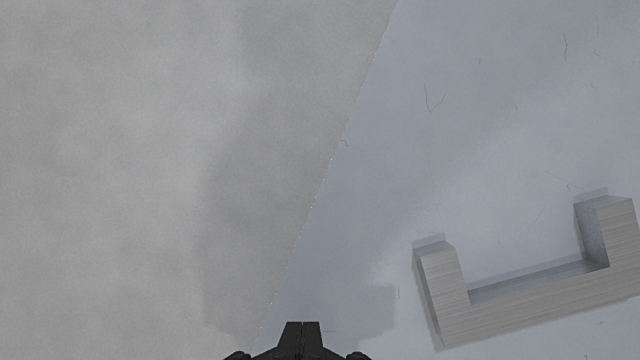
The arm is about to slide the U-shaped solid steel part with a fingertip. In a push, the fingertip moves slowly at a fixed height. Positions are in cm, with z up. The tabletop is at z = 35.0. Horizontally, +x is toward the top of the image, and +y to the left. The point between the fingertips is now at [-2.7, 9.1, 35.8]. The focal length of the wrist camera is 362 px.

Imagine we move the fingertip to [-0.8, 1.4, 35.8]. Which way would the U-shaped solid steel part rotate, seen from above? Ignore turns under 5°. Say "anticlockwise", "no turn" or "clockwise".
no turn

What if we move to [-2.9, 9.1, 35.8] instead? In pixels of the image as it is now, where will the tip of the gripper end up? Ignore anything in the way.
[303, 345]
